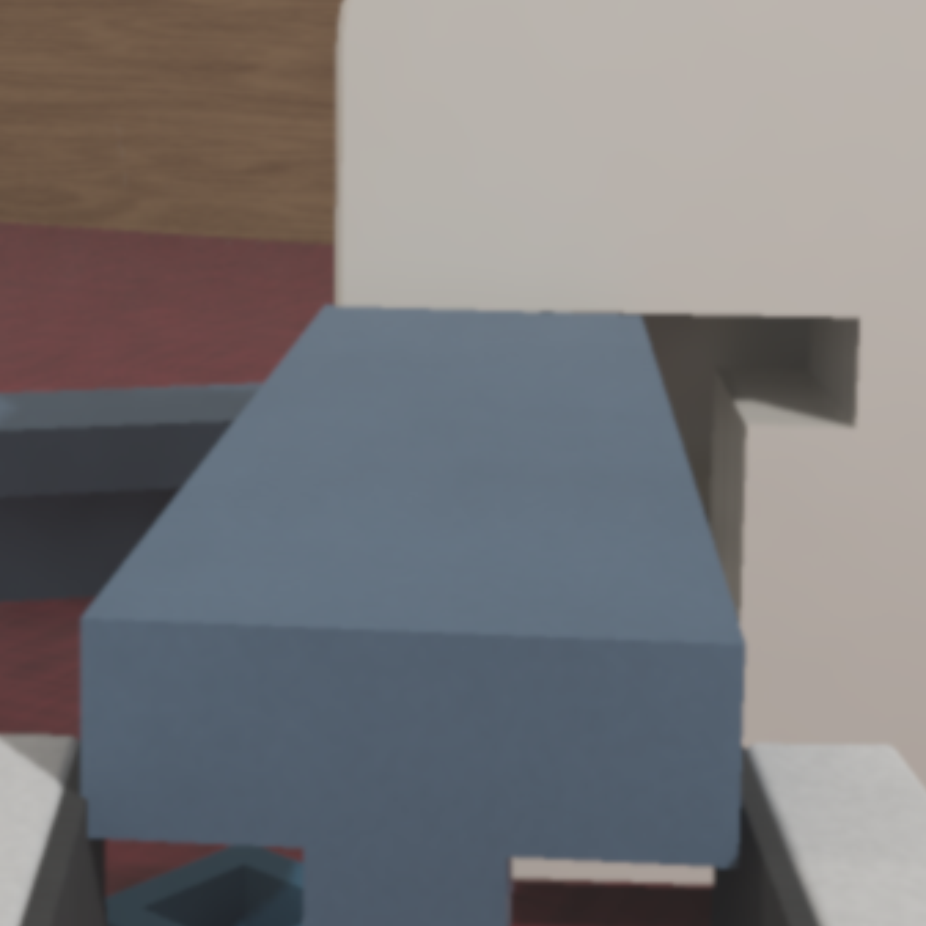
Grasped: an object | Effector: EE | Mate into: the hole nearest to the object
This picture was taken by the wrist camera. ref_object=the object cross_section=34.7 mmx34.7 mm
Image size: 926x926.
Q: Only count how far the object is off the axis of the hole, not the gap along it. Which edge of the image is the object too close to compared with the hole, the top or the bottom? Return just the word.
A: top
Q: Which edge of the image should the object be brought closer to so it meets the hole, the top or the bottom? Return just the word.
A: bottom
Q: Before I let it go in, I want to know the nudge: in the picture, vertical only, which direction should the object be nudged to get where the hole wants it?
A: Down
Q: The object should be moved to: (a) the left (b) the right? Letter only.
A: b
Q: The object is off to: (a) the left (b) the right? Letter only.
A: a
